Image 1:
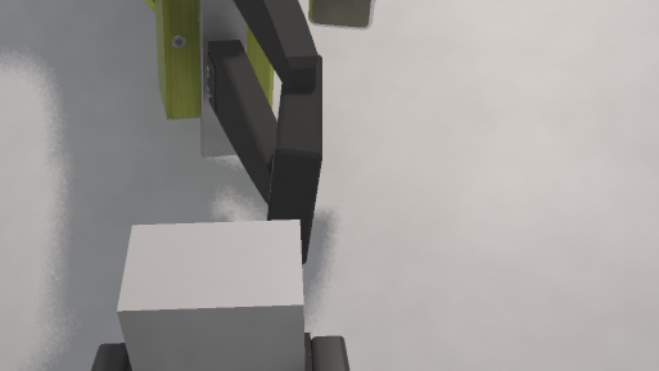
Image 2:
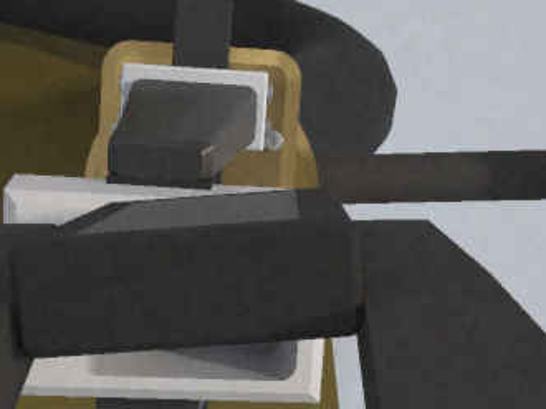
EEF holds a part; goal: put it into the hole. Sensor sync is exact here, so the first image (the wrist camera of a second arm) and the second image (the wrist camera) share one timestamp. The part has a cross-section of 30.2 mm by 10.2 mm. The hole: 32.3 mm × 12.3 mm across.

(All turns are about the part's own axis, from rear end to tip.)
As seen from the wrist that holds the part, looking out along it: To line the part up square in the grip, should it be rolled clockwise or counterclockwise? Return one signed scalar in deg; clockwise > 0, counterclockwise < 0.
3.5
